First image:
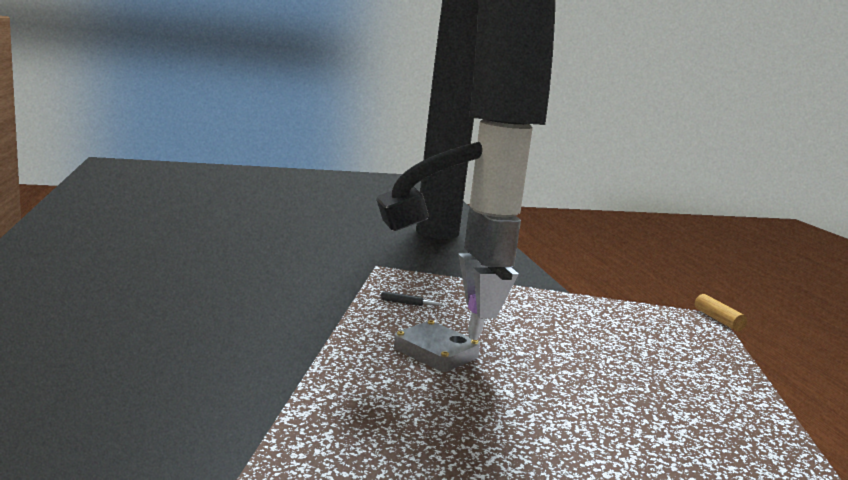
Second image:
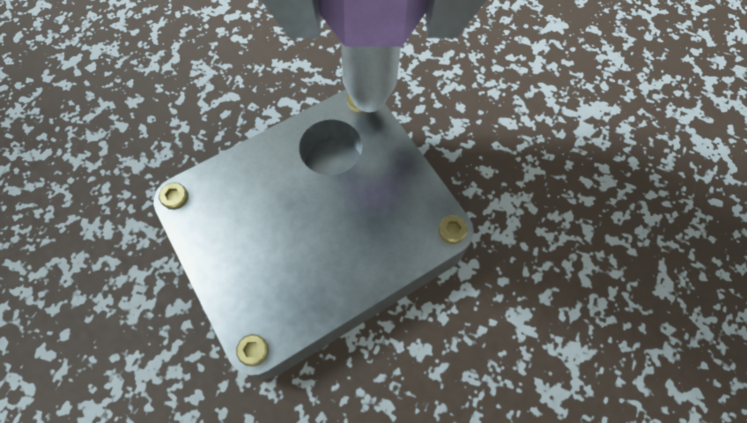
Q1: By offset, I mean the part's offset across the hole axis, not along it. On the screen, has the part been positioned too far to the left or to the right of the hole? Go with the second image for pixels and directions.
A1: It has been positioned too far to the right.

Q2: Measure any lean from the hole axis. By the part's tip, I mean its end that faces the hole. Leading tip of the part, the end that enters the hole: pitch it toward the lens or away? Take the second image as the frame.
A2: Away

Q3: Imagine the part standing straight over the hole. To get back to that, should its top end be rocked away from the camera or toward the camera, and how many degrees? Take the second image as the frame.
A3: Toward the camera, 4.9 degrees.

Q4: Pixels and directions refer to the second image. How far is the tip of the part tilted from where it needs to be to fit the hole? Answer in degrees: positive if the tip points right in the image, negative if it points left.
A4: -2.3°

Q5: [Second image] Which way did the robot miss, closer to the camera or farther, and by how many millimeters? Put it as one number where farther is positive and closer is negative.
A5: +9.8 mm
